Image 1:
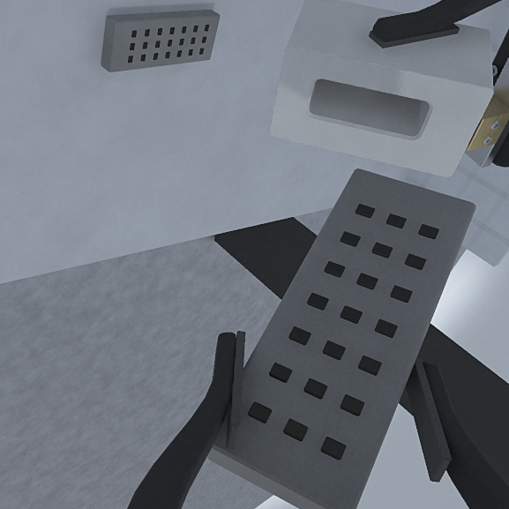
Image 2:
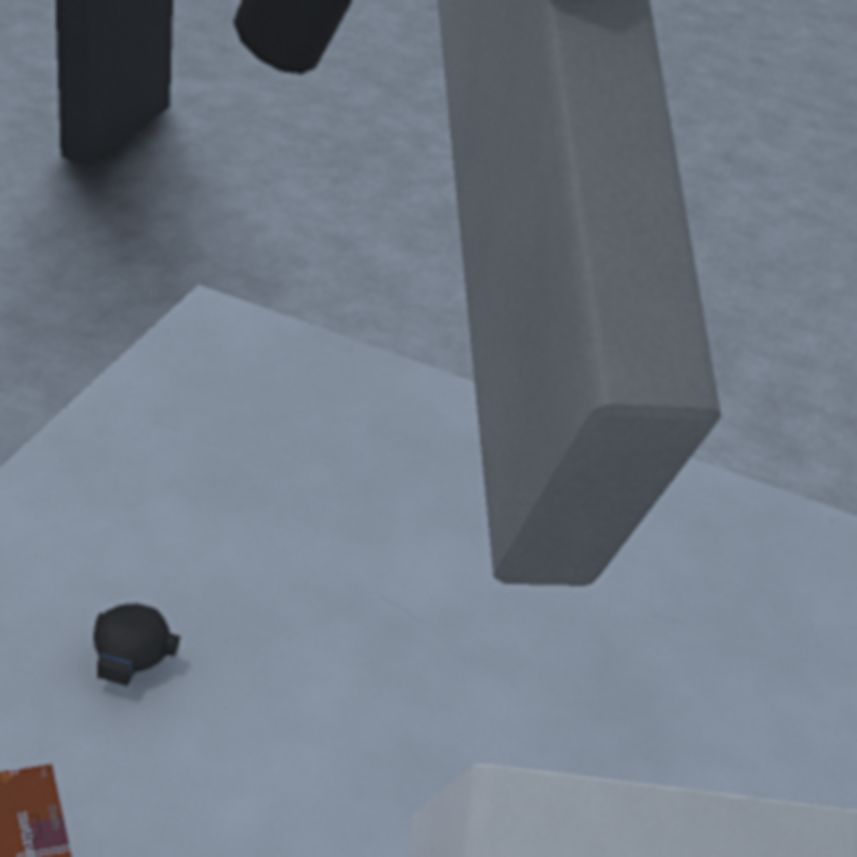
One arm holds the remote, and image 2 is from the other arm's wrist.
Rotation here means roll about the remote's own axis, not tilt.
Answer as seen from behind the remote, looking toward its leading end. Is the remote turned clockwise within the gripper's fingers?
No
